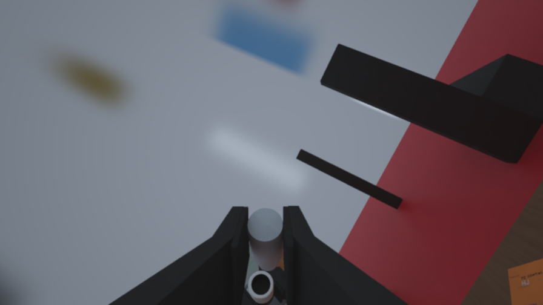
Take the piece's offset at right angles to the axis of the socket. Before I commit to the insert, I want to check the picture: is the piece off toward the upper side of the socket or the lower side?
It's off toward the upper side in the picture.
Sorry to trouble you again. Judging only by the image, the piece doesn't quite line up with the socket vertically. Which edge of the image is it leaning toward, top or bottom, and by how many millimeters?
Top, 5 mm
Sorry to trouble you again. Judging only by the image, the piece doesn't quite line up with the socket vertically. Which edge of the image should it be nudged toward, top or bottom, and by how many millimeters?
Bottom, 5 mm
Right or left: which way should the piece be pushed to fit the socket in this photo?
It should be pushed to the left.
